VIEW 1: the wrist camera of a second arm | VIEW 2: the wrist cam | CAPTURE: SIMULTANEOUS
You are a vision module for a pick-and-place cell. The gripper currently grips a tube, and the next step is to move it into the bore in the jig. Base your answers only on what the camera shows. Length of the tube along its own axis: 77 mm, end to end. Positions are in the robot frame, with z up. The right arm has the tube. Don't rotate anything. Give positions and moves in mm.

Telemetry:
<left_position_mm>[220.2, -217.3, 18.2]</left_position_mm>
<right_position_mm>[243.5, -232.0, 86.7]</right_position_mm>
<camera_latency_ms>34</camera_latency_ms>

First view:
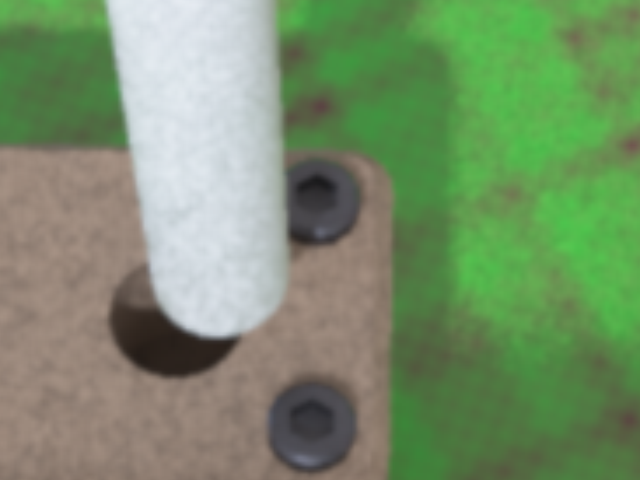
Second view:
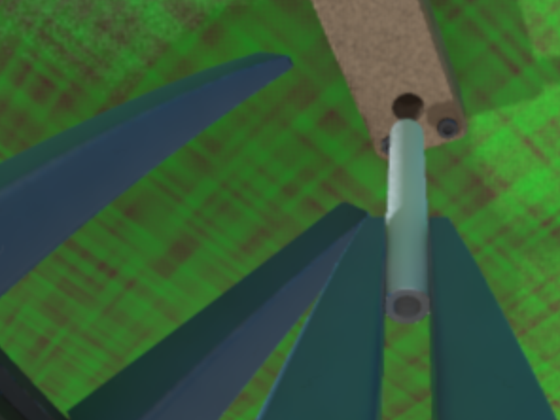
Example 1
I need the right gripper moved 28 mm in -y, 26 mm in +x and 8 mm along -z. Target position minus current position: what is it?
[26.0, -28.0, -8.0]
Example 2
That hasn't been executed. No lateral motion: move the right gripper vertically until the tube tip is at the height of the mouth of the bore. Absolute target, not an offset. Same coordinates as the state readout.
[243.5, -232.0, 77.3]
